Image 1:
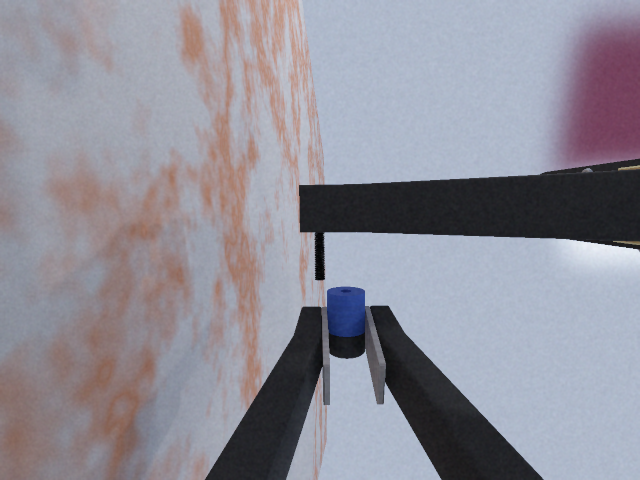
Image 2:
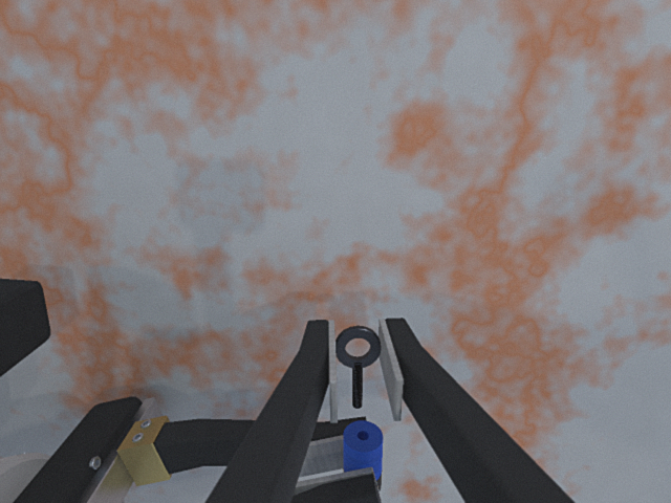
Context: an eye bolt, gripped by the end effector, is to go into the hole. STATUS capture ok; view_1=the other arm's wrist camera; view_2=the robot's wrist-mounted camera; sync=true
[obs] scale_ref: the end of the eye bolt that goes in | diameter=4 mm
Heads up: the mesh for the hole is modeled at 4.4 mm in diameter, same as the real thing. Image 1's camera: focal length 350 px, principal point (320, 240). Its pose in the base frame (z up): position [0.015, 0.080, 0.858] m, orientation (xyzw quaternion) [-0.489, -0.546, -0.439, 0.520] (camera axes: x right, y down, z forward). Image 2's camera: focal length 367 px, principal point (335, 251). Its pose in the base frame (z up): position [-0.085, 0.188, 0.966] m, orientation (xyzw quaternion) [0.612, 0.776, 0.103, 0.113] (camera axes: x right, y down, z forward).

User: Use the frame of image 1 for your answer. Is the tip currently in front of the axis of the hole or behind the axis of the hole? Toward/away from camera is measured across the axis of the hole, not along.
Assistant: in front
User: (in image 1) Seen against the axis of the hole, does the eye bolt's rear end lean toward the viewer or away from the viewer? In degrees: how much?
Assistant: 0.0°
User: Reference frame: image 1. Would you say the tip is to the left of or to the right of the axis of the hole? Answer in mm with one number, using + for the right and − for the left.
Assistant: -9.9
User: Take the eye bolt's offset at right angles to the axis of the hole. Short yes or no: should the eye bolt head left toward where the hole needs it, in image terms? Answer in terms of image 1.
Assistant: No
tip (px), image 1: (319, 279)
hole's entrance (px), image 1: (345, 291)
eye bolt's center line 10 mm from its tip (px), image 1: (319, 253)
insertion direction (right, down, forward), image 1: [0.01, 0.99, 0.10]
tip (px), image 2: (357, 405)
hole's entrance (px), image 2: (363, 435)
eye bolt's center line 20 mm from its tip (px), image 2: (357, 361)
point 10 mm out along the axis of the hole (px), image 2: (363, 413)
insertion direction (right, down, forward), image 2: [0.01, 0.95, 0.32]
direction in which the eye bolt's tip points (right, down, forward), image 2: [0.01, 0.95, 0.32]
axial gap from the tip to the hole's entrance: 4.9 mm
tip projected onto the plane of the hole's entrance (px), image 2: (357, 415)
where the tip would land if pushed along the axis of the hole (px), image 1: (320, 292)
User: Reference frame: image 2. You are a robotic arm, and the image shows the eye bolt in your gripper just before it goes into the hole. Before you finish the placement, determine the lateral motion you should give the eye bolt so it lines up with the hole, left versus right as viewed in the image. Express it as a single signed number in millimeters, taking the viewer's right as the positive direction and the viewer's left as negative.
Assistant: +2.3 mm
